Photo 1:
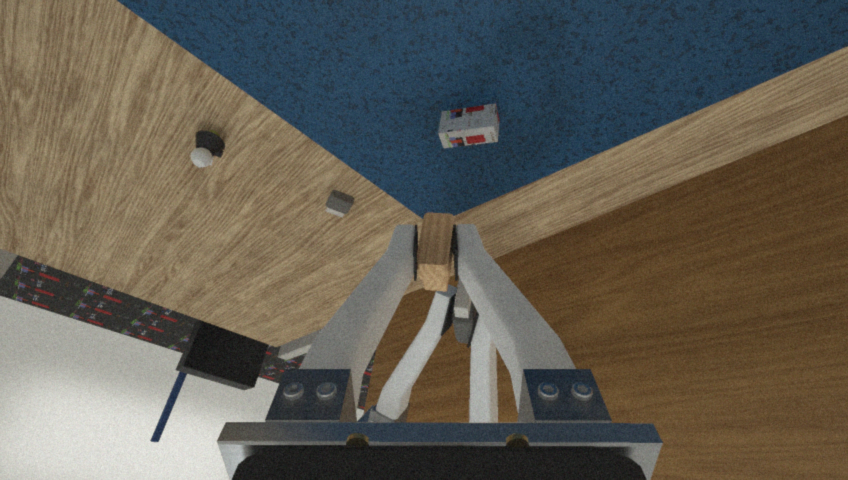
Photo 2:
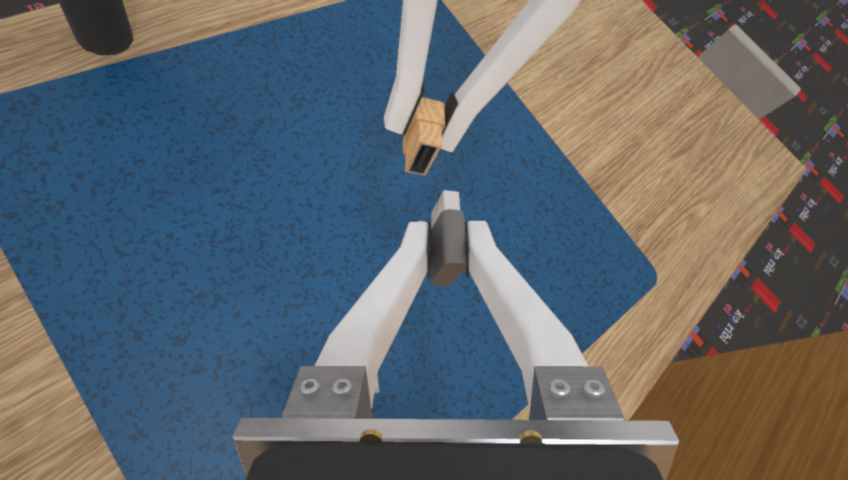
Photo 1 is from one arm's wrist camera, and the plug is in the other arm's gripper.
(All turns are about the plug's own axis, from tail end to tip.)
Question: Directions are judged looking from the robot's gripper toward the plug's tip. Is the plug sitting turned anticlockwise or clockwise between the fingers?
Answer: Clockwise
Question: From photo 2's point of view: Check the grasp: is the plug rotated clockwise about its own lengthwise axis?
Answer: Yes
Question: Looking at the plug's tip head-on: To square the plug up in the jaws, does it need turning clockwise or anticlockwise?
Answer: Clockwise
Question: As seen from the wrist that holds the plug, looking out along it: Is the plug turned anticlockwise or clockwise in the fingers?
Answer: Clockwise
